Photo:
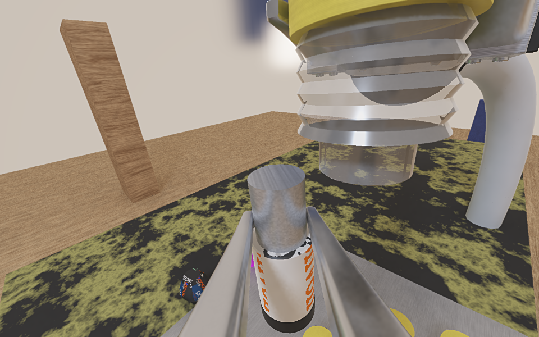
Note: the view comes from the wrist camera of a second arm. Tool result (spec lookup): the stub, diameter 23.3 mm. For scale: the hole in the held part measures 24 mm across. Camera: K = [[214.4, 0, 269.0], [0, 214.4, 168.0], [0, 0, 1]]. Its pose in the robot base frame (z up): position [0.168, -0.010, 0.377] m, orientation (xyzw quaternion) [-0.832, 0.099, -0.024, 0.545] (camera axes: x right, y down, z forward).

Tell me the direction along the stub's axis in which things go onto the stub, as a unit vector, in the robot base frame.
[0.03, 0.00, -1.00]
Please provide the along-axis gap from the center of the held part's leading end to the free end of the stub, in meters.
0.007 m
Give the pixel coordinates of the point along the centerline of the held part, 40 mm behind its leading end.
(374, 23)
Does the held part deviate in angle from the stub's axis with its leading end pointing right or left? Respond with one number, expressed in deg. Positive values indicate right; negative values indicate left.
-0.6
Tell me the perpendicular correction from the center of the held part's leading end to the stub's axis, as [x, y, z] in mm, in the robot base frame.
[-25.0, 19.7, -0.7]
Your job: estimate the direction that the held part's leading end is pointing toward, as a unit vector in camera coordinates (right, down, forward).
[0.07, 0.93, 0.35]
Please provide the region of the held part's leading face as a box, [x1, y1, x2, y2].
[319, 155, 412, 186]
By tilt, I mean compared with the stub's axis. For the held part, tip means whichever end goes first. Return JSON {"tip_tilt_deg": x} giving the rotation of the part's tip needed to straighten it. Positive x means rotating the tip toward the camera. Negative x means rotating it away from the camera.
{"tip_tilt_deg": -3.7}
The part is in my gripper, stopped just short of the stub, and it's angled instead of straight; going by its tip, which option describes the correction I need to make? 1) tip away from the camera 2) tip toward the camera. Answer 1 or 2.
1
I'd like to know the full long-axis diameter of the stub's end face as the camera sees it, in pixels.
58 px
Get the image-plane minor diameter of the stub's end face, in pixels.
26 px
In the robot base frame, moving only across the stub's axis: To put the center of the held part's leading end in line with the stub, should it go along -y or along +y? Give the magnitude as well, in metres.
+y, 0.020 m
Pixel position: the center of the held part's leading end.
(362, 168)
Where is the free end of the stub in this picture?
(275, 175)
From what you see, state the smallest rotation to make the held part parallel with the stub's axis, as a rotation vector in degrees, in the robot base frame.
[3, -2, 0]
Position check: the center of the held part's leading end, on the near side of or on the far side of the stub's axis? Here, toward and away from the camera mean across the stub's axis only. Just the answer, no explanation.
Near side
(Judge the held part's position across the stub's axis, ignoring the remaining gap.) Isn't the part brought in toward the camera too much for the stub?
Yes
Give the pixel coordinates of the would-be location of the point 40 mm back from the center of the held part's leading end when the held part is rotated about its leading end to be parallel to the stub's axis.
(375, 21)
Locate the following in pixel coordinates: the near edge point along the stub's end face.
(270, 190)
